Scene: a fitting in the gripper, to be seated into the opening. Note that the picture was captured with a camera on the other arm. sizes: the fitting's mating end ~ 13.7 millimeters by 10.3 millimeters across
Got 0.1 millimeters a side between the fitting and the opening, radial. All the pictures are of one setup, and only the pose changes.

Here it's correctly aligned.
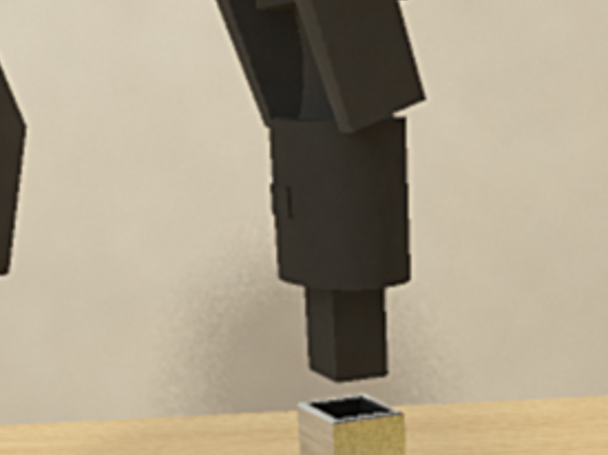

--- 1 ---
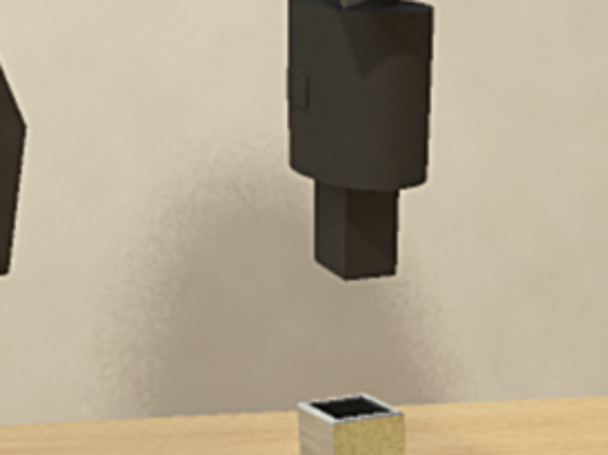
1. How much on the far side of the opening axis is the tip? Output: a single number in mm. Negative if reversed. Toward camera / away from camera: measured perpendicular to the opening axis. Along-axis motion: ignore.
1.0

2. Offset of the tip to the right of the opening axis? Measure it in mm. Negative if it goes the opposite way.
2.1

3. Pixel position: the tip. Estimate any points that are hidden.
[354, 269]

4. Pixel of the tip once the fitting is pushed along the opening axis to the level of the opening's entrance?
[361, 405]

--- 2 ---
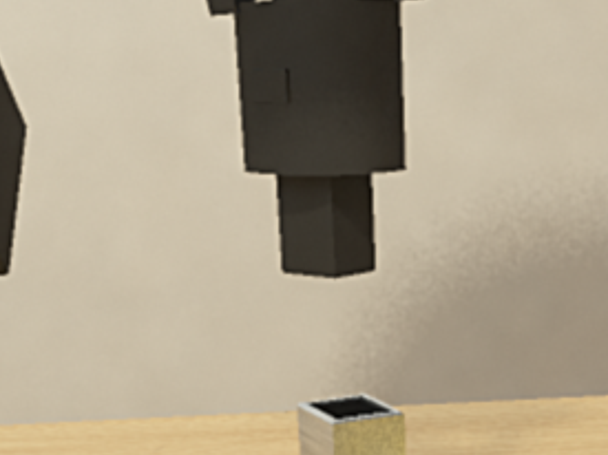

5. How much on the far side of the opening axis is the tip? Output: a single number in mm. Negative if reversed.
-2.4

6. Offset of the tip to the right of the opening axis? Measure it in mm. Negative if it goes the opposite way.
-2.6

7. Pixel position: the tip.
[328, 272]

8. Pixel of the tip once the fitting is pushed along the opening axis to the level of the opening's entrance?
[335, 411]

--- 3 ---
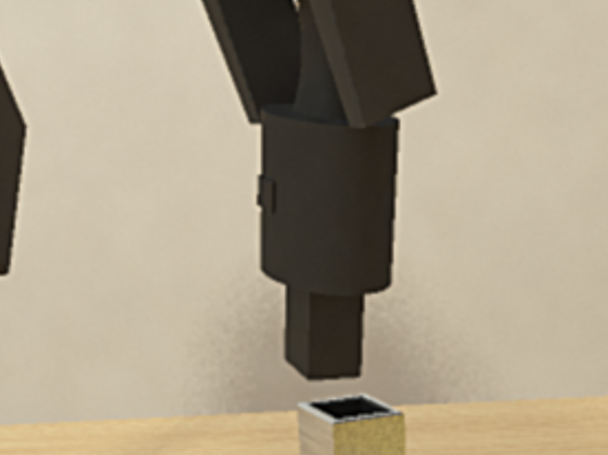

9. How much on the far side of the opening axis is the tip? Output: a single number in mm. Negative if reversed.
-0.8

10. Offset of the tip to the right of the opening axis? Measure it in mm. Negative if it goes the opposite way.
-4.7

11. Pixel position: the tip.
[322, 369]

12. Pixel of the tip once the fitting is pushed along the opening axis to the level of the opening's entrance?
[324, 409]

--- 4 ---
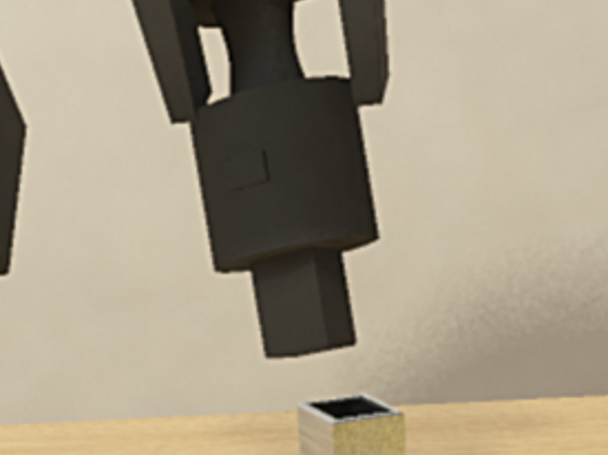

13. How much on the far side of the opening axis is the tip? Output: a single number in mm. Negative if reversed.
-2.0

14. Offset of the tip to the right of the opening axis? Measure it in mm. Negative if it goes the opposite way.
-6.5

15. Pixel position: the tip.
[311, 352]

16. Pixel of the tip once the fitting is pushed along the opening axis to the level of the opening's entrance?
[314, 411]

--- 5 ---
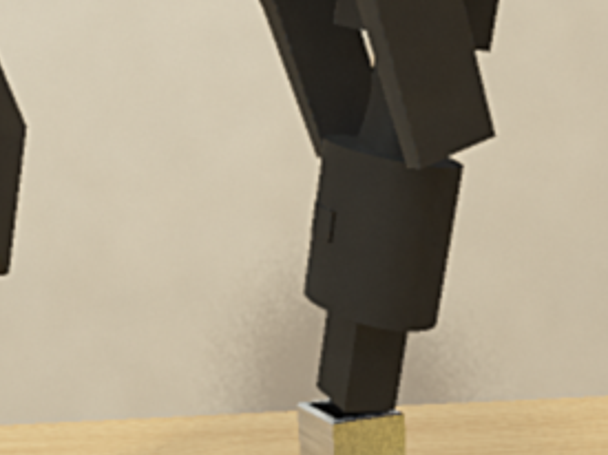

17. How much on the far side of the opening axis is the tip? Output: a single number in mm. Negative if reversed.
-1.8

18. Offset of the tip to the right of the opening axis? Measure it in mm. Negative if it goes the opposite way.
1.0

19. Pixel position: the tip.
[355, 400]

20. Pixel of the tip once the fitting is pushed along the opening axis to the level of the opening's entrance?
[355, 409]

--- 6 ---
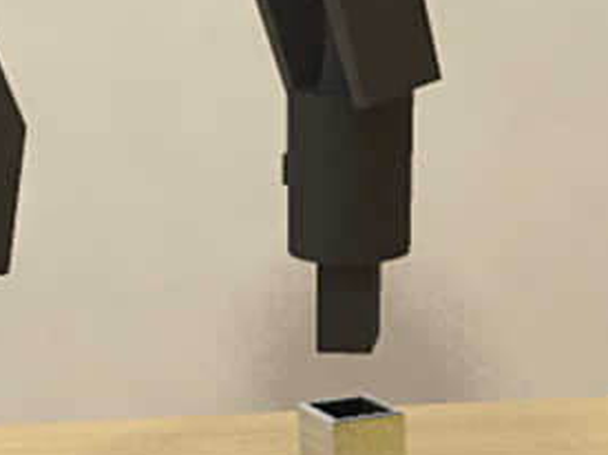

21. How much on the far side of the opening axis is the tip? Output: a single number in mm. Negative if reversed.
3.3

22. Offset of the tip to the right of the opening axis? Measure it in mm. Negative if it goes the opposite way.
0.4

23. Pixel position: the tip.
[348, 345]

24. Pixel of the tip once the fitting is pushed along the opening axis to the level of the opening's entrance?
[351, 403]

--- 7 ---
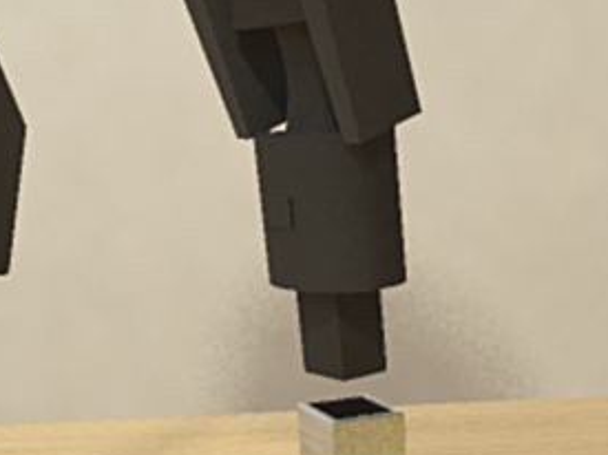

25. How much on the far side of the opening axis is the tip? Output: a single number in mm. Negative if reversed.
12.4

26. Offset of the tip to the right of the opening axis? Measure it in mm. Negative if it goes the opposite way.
-0.5

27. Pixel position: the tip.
[345, 372]

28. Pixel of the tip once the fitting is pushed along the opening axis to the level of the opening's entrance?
[346, 392]
